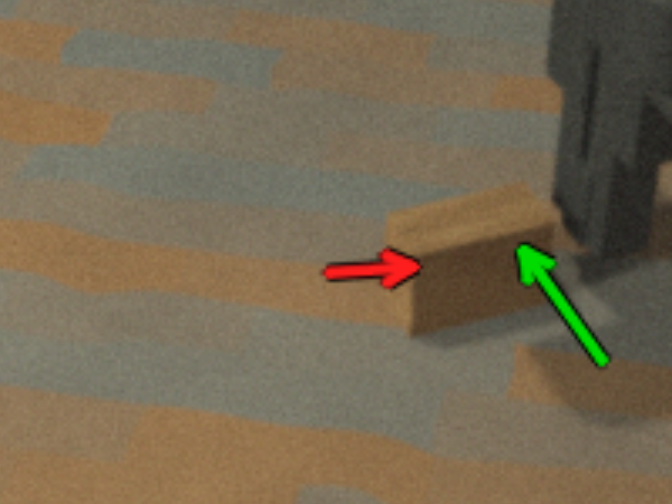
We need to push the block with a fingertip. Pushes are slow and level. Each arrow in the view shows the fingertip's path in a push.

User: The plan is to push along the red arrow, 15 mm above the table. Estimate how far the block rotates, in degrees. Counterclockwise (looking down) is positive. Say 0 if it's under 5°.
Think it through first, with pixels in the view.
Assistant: The push goes from (329, 272) to (413, 266).
In the view, it goes mostly right.
The center of mass is at (467, 259).
The push's line passes through the center of mass.
Pushing right, through the center of mass, slides it with almost no turn.
Answer: 0
